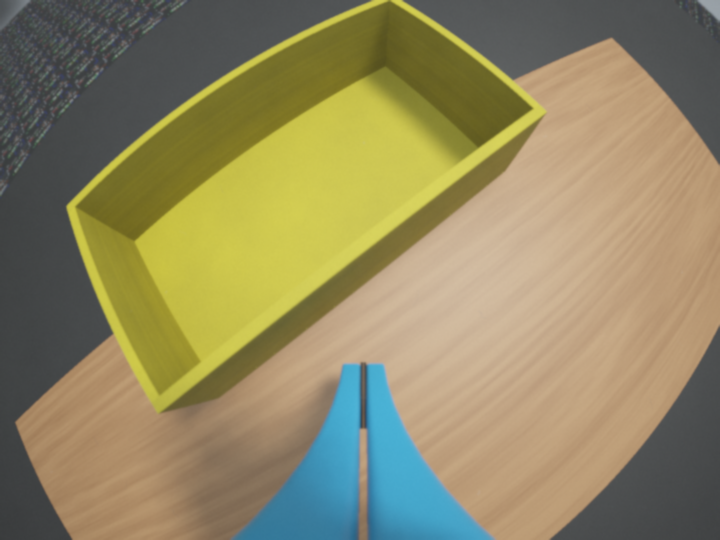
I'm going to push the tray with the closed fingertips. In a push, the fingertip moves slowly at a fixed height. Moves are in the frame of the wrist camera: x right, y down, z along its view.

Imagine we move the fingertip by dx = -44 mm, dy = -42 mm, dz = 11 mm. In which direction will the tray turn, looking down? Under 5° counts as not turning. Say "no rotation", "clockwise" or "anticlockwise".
clockwise

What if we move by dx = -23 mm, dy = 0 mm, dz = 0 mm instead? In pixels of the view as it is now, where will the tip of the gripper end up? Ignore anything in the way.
(295, 375)
